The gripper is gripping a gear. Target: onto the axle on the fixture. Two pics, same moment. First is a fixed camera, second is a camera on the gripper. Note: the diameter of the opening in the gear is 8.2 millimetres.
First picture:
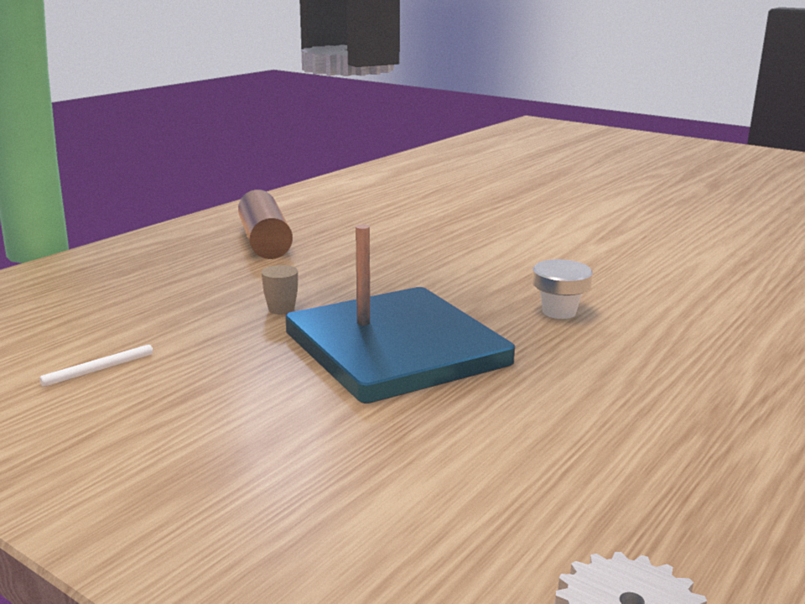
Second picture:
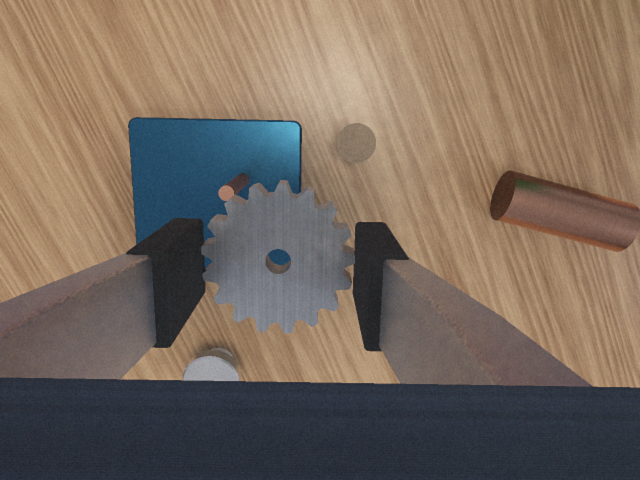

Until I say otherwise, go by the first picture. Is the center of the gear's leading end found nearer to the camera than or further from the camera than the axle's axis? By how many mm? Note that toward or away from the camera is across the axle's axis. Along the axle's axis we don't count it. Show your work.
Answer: The first picture: leading end at (348, 69), axle at (362, 226)
The second picture: leading end at (280, 253), axle at (226, 193)
Let g be the gap along the axis, d the offset away from the first picture's camera, and s the offset to the right in the first picture
s ≈ -6.6 mm
In the first picture it looks 83.6 mm out along the axis: 0.95 g + 0.3 d = 83.6
In the second picture it looks 26.6 mm across the axis (down is positive): 0.92 d + 0.39 s = 26.6
Solving: g = 78.0 mm, d = 31.7 mm
Final answer: 31.7 mm further

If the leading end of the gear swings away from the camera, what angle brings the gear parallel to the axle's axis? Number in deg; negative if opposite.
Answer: 0

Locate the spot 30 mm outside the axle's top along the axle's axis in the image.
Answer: (362, 171)

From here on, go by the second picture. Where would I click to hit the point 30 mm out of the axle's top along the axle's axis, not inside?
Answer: (214, 203)

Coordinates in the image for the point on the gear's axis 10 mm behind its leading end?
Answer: (278, 261)

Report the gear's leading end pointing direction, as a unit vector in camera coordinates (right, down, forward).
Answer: [-0.01, -0.24, 0.97]

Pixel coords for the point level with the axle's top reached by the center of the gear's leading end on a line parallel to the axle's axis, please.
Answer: (291, 211)

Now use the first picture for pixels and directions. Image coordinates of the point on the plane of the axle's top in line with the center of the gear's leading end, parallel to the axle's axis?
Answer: (350, 209)

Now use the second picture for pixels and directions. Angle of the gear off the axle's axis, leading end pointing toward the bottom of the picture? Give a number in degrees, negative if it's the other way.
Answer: 0
